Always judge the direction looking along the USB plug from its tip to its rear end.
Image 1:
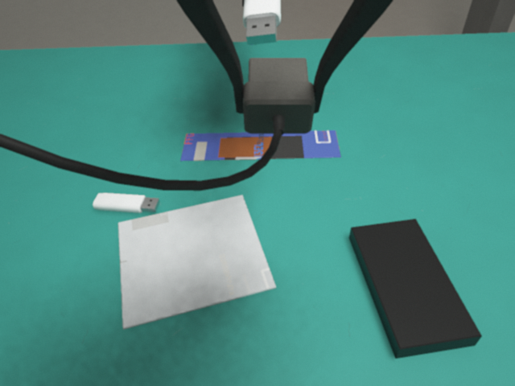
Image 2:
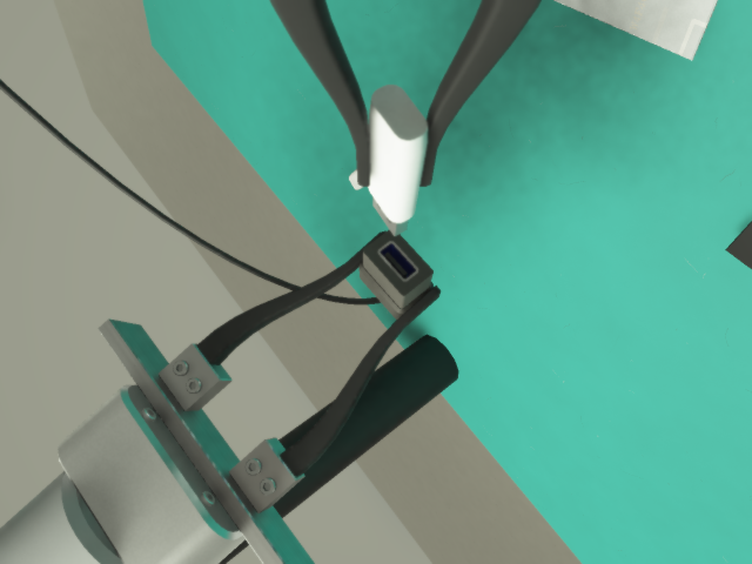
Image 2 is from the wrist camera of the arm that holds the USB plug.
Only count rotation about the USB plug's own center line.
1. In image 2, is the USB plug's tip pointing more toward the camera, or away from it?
Away

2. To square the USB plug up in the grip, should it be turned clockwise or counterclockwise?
Counterclockwise

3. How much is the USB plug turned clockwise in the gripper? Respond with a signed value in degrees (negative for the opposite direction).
32
